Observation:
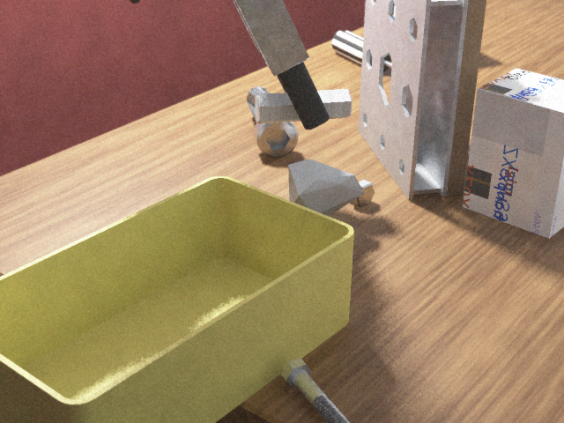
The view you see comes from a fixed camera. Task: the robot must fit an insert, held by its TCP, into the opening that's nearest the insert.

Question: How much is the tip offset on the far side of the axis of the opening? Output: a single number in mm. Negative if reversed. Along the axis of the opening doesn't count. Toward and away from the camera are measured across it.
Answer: -0.4

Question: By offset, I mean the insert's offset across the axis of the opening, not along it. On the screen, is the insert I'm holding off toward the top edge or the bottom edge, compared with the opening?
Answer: top

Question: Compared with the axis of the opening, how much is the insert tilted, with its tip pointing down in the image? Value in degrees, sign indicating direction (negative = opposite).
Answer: 0
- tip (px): [348, 103]
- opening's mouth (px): [407, 101]
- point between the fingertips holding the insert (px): [311, 114]
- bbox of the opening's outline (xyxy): [401, 84, 412, 117]
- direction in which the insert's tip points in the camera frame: [0.98, -0.09, 0.20]
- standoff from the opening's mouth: 40.5 mm
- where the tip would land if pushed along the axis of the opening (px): [407, 99]
